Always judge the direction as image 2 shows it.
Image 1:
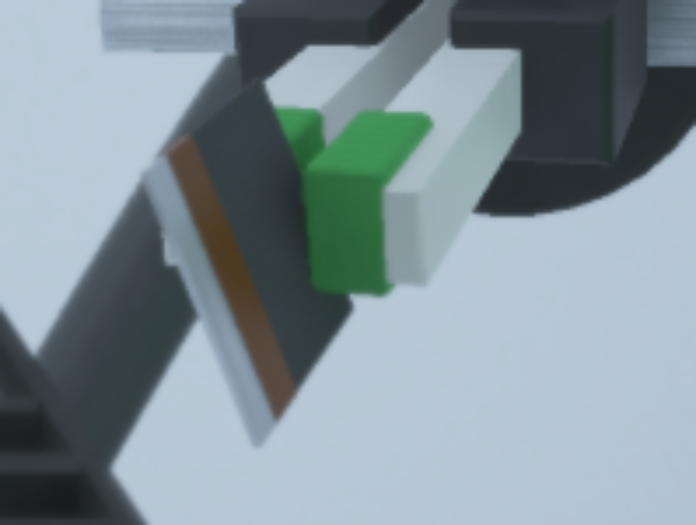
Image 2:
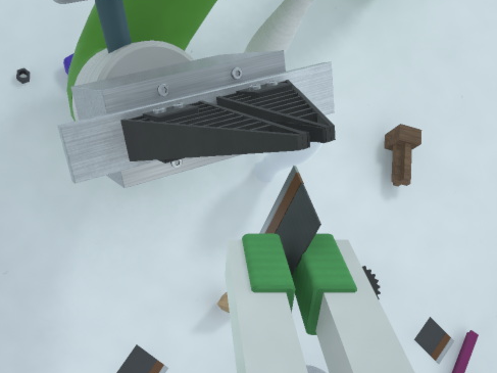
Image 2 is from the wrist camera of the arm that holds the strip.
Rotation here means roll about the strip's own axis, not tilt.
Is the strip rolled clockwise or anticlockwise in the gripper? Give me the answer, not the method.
Clockwise
